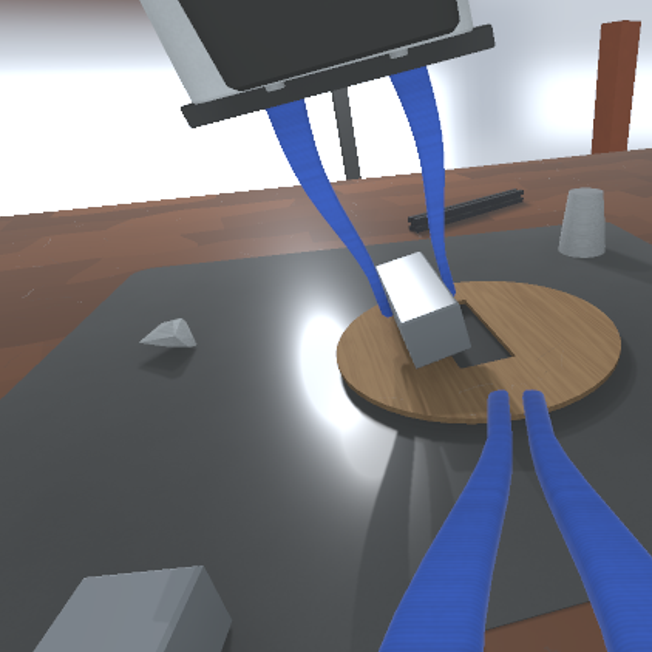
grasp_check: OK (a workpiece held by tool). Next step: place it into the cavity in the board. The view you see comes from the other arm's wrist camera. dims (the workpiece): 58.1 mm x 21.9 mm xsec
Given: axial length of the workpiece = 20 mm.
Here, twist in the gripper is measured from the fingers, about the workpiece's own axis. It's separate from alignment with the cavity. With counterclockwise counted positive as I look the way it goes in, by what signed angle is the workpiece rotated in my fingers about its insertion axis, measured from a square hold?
8°
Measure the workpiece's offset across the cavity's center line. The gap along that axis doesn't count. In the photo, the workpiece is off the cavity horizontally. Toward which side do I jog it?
The right side
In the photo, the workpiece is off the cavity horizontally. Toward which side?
The left side
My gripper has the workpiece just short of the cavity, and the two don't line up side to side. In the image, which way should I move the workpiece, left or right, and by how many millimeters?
Right, 15.4 mm
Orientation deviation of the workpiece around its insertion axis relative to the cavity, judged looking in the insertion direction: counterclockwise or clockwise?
clockwise
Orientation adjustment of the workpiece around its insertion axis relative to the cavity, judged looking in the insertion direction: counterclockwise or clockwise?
counterclockwise
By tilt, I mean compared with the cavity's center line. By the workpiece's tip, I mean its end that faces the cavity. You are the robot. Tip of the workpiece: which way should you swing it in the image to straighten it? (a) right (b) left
b
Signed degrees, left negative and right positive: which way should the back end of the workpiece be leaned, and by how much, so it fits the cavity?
+11°
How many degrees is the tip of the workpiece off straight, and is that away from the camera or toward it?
4°, away from the camera
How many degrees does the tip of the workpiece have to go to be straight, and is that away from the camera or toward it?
4°, toward the camera
